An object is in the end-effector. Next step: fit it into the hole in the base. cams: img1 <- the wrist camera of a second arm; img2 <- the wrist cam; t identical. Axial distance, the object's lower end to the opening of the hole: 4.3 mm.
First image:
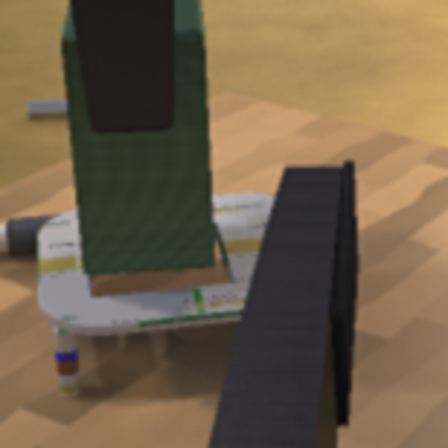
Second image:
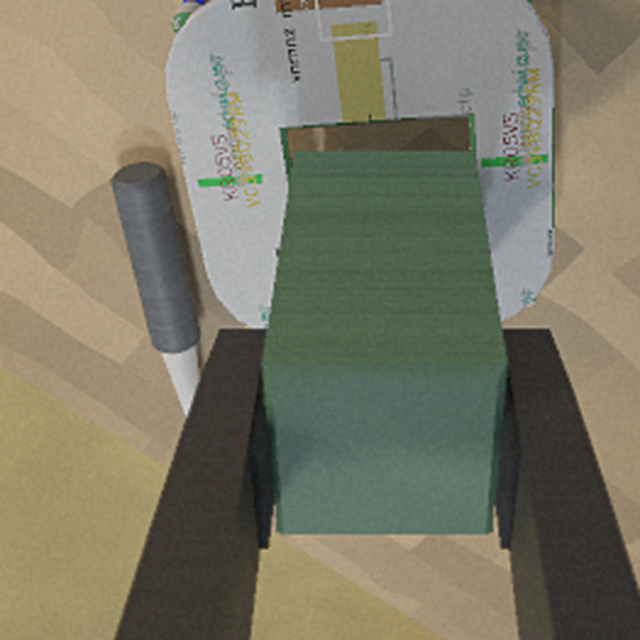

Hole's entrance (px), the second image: (385, 206)
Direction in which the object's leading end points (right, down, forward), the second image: [0.00, -0.59, 0.81]
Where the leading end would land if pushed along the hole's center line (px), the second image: (385, 213)
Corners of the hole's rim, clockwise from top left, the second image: (284, 132), (469, 118), (477, 275), (309, 285)
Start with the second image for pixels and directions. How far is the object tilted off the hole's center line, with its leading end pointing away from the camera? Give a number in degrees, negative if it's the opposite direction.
0
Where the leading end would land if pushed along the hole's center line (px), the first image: (151, 258)
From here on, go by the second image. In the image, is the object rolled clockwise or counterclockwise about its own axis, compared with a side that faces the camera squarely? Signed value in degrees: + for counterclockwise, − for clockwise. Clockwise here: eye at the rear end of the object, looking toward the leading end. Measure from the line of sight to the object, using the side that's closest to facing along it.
0
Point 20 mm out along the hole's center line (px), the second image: (381, 264)
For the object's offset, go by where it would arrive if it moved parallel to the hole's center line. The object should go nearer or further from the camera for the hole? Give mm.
Nearer, 1 mm.
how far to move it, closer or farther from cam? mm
closer, 1 mm
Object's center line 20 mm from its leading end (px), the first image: (145, 172)
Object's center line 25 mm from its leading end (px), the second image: (384, 303)
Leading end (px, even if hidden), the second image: (384, 225)
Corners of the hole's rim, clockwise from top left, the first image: (88, 236), (213, 224), (231, 281), (94, 296)
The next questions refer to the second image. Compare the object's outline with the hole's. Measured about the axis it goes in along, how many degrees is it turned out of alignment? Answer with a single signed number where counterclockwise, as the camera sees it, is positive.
-5 degrees
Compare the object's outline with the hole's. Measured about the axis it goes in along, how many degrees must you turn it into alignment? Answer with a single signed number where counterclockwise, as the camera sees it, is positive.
+5 degrees
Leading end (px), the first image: (150, 243)
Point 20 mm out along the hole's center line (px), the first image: (153, 187)
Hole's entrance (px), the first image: (157, 258)
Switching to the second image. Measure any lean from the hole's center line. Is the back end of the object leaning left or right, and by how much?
Right, 2°
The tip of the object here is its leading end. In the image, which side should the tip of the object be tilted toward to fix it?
Right
